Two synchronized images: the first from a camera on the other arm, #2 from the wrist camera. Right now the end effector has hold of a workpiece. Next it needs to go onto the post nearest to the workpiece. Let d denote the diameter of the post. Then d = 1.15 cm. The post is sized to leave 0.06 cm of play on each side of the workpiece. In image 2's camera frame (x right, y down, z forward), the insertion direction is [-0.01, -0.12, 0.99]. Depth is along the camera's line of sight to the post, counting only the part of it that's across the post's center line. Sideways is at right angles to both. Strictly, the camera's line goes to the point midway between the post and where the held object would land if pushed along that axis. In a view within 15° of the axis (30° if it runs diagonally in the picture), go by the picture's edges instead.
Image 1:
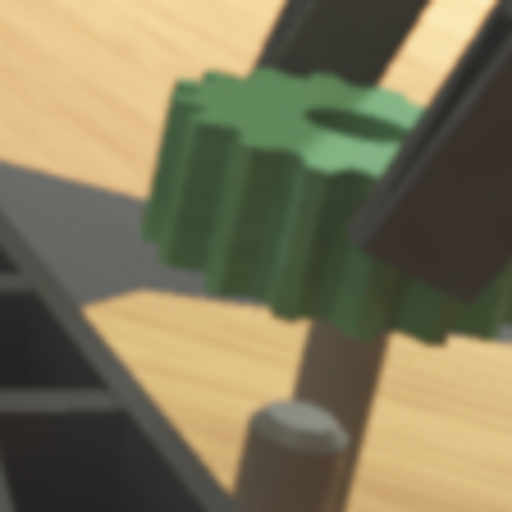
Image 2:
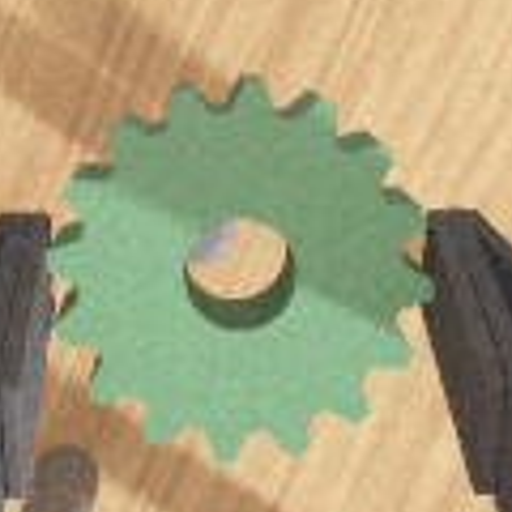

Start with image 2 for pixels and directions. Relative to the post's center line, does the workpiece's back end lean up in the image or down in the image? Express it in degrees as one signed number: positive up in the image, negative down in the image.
0
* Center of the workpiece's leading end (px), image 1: (324, 267)
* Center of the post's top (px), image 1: (300, 415)
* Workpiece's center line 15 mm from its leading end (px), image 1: (353, 148)
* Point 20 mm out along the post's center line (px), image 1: (339, 260)
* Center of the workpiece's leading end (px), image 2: (234, 248)
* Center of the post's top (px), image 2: (196, 226)
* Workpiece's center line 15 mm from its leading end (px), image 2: (239, 271)
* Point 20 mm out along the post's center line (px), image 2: (198, 251)
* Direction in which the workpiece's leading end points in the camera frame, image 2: [-0.01, -0.13, 0.99]
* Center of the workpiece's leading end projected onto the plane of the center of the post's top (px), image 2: (229, 227)
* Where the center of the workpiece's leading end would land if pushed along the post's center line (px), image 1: (292, 398)
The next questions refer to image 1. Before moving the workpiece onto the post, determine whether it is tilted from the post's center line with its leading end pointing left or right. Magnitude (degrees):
0°
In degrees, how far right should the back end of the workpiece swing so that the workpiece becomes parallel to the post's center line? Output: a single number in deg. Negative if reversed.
0
